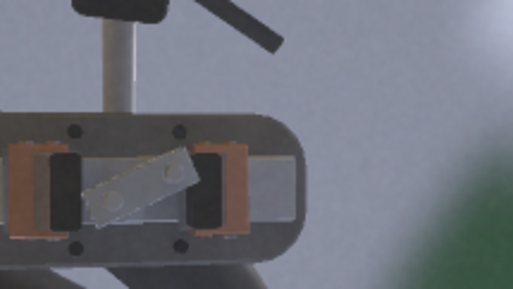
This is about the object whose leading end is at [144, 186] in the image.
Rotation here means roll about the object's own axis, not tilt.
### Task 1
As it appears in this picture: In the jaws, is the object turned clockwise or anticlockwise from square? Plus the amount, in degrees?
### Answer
Anticlockwise, 24 deg
